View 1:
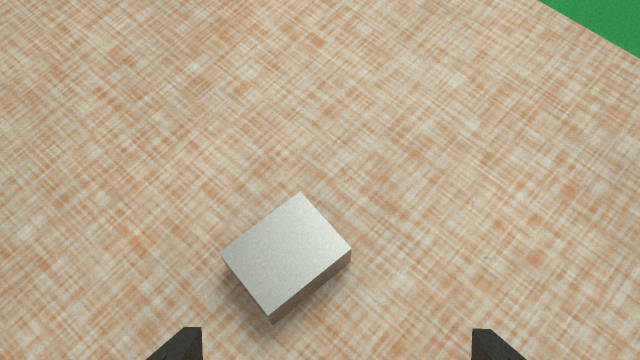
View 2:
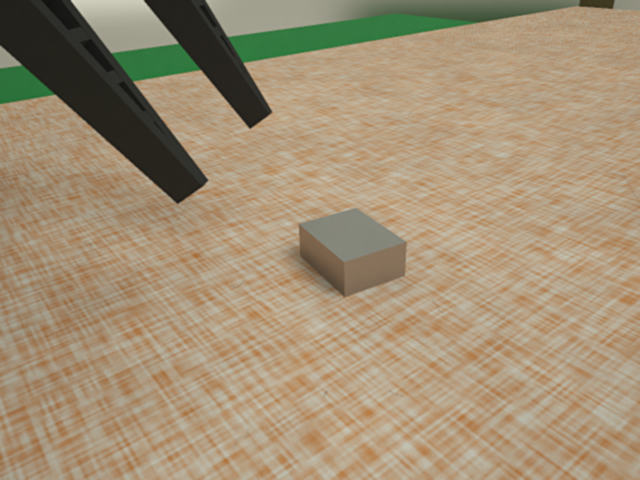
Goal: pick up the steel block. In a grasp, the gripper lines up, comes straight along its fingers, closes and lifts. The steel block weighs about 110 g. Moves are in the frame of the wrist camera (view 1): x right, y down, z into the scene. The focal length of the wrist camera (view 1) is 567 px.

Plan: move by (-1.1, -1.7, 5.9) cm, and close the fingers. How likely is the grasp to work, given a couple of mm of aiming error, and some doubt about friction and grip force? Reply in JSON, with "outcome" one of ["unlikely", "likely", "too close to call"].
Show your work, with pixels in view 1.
Open fingertips: (207, 249) and (395, 250)
Their height above the table: 0.7 cm
Way in: clear.
The fingers overlap it by 1.3 cm from their tips.
Width at the pads: 4.3 cm
Once gripped, the pads press on it head-on.
Weight: about 110 g
Center of mass: (286, 257)
The pads can hold that.
Answer: {"outcome": "likely"}

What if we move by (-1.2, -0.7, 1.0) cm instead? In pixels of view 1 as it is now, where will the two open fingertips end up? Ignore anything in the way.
(164, 310) and (414, 312)

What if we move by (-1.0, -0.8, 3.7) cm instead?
(194, 286) and (406, 287)

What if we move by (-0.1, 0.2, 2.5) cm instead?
(218, 327) and (445, 328)
